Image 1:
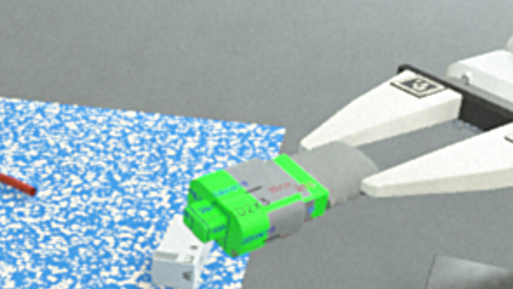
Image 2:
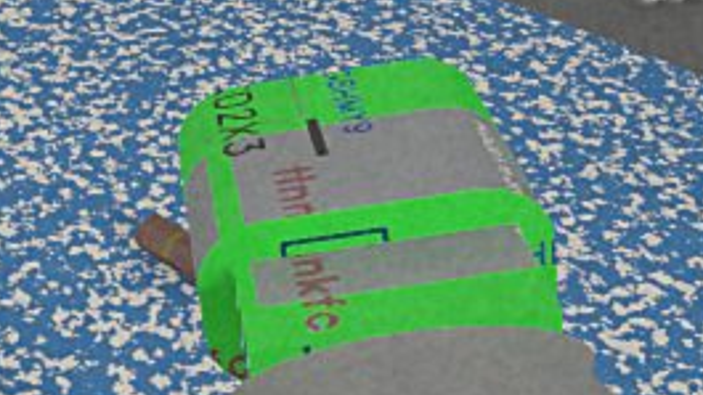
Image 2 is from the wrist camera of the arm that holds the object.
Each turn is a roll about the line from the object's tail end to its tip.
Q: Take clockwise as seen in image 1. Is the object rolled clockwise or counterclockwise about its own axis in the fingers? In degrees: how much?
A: Clockwise, 10°
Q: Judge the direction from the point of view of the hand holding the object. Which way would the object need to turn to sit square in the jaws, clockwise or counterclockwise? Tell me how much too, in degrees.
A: Clockwise, 10°
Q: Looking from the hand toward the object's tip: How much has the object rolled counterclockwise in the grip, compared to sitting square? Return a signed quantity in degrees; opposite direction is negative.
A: 10
